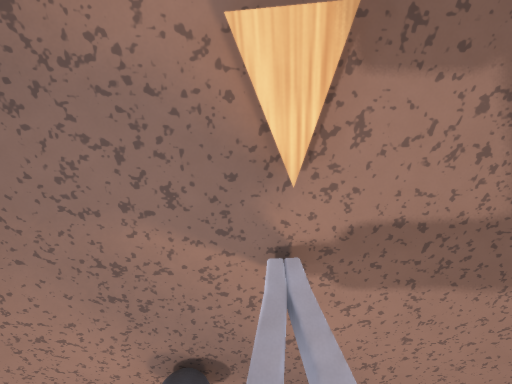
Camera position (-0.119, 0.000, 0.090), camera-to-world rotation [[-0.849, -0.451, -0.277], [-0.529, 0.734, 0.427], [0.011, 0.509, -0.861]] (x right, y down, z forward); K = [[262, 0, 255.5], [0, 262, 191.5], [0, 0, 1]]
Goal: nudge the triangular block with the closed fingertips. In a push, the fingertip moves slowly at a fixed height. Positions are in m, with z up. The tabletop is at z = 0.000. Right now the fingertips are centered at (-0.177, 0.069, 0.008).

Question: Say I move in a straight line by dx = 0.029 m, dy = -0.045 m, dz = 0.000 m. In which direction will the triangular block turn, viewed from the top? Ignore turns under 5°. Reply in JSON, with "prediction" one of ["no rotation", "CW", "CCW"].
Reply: {"prediction": "no rotation"}
